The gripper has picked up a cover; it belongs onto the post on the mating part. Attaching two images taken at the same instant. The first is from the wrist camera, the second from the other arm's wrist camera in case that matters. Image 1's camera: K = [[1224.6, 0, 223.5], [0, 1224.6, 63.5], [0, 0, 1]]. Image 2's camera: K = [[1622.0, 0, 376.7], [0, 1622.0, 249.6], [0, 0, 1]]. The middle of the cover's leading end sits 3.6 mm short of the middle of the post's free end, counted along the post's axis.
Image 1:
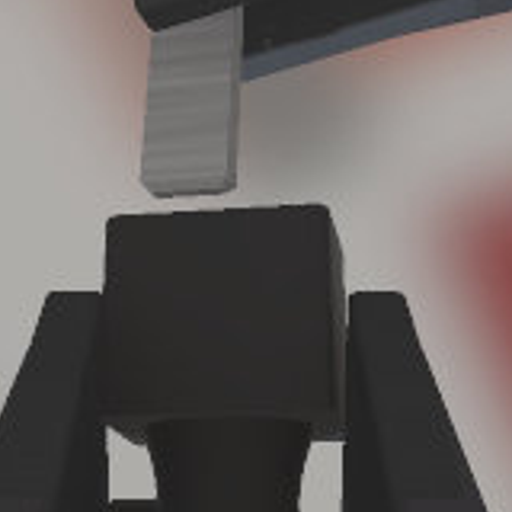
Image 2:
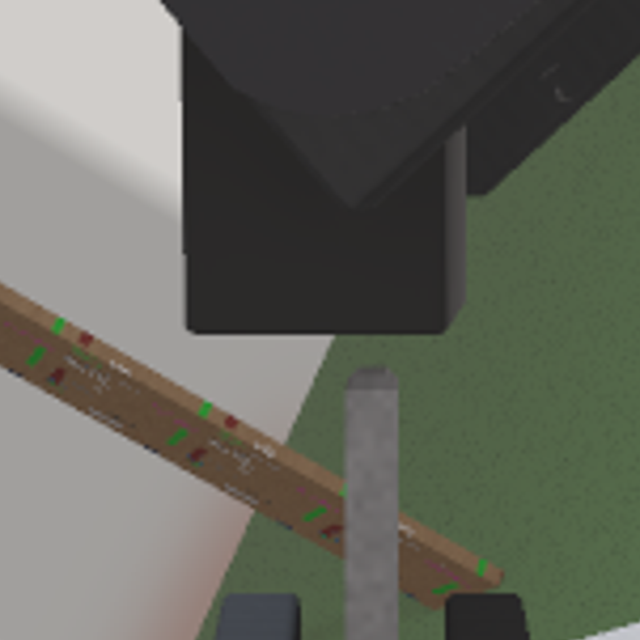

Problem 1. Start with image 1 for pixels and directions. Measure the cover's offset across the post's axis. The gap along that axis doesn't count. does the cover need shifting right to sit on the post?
no
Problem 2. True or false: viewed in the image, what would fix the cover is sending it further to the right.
False
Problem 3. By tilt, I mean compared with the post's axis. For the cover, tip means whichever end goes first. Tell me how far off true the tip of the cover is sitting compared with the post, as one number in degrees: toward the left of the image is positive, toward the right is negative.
2°
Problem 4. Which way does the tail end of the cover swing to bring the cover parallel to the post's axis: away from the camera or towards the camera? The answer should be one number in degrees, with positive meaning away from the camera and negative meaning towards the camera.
0
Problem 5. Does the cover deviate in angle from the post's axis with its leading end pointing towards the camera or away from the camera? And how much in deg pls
0°
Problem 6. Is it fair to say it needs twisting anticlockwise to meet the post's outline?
Yes
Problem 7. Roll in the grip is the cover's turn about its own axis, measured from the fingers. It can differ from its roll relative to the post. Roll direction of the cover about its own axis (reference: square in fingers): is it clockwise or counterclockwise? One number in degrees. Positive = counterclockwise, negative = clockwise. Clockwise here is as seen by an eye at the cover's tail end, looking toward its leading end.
+10
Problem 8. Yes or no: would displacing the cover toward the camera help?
Yes
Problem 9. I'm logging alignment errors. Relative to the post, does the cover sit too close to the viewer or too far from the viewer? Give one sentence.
It sits too far from the viewer.
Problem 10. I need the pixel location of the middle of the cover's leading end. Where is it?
[229, 235]
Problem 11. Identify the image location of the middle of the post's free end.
[187, 193]
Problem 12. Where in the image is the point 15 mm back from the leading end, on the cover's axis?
[228, 398]
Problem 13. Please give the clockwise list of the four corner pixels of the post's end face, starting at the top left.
[149, 192], [219, 188], [225, 194], [155, 198]
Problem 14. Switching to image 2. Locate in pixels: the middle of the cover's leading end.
[337, 317]
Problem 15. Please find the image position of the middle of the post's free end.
[372, 370]
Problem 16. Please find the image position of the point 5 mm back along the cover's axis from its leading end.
[336, 235]
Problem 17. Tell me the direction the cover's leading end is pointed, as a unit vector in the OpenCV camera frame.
[0.01, 1.00, 0.06]
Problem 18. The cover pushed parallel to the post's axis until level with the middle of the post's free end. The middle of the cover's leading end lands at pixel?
[337, 376]
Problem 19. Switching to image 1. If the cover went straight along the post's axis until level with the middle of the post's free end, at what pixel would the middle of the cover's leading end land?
[230, 198]
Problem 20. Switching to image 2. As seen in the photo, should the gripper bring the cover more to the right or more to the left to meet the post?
It should bring it more to the right.
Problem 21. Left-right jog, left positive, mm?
-2 mm
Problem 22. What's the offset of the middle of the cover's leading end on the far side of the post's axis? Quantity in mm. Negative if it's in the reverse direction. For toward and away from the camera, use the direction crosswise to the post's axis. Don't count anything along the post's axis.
-4
